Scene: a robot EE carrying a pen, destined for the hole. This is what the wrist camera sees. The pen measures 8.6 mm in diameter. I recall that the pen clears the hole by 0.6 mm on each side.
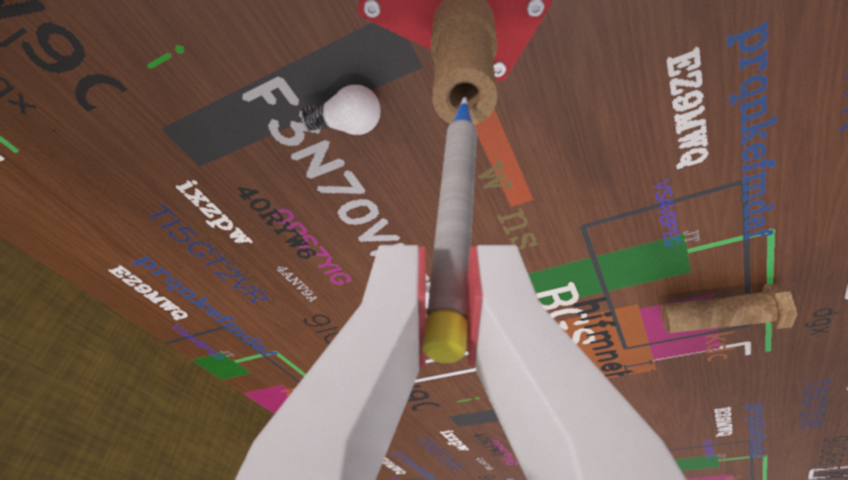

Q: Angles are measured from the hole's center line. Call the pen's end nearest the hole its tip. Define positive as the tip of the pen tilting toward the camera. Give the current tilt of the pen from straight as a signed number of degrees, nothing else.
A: 5
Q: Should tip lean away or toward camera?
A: away
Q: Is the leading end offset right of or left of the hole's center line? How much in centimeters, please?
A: 0.00 cm
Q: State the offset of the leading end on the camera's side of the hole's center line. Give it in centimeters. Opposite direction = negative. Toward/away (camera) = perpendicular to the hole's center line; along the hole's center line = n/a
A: 0.01
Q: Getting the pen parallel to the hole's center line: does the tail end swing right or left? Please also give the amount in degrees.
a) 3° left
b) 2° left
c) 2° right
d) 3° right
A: d
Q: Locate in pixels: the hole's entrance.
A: (464, 98)
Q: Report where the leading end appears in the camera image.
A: (464, 98)
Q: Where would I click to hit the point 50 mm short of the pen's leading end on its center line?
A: (454, 219)
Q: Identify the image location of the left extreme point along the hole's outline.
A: (449, 99)
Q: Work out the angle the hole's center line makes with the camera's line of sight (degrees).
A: 29°
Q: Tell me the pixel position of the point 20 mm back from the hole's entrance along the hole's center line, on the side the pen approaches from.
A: (465, 135)
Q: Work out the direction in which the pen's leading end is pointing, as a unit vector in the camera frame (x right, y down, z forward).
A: [0.10, -0.78, 0.62]
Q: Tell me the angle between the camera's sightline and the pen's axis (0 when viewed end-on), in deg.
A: 35°
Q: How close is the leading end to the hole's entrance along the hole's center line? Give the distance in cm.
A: 0.02 cm
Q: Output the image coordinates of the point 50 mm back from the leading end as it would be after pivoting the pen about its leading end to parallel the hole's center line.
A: (466, 206)
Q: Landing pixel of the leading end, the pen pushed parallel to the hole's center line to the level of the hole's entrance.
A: (464, 98)
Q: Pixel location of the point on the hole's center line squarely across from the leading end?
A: (464, 98)
